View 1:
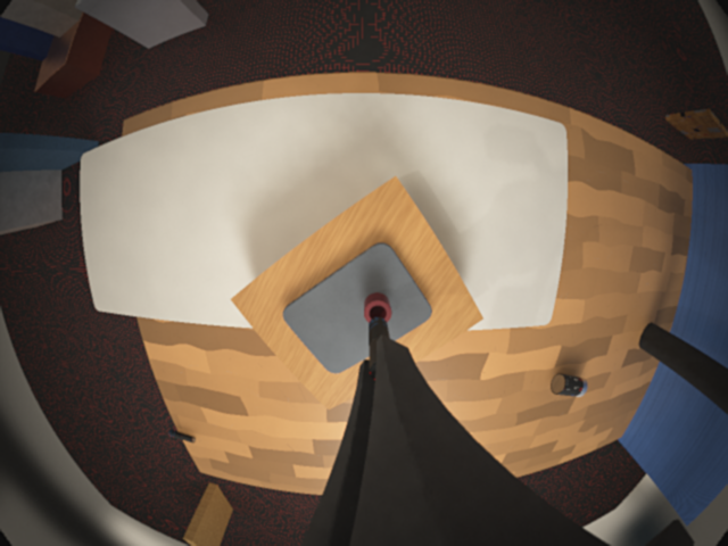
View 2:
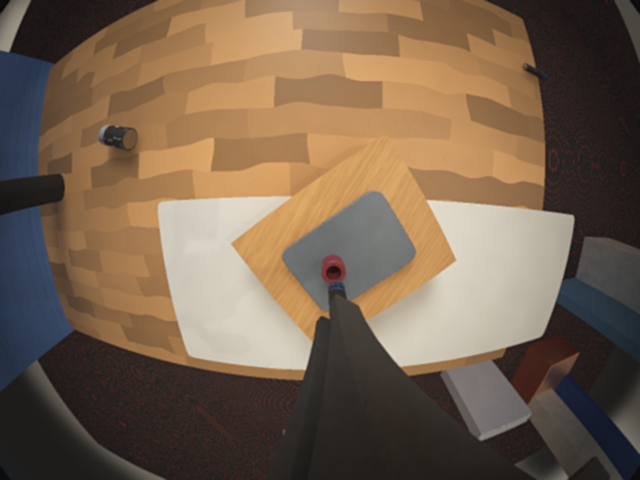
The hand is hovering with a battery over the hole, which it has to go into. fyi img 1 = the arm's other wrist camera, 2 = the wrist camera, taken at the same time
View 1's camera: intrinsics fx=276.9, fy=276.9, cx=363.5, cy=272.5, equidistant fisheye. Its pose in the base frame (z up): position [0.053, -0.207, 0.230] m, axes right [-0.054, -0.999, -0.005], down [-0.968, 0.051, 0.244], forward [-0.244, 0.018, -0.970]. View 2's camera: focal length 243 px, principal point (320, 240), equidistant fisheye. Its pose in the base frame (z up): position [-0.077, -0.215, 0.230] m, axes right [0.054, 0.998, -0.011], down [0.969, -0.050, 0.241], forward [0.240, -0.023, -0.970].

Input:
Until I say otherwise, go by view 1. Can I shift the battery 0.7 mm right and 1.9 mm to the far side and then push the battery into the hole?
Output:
Yes. It's already straight, so go ahead.
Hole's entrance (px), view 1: (377, 313)
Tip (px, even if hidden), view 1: (378, 325)
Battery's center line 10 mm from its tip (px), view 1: (378, 333)
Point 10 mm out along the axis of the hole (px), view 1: (378, 320)
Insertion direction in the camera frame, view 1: [0.00, -0.24, 0.97]
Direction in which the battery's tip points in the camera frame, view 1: [0.00, -0.24, 0.97]
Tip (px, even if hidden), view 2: (336, 288)
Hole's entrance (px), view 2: (333, 273)
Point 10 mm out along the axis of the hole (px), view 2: (334, 278)
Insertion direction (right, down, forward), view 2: [0.01, -0.24, 0.97]
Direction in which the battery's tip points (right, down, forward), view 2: [0.01, -0.24, 0.97]
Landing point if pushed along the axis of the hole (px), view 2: (334, 275)
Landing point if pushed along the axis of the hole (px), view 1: (376, 310)
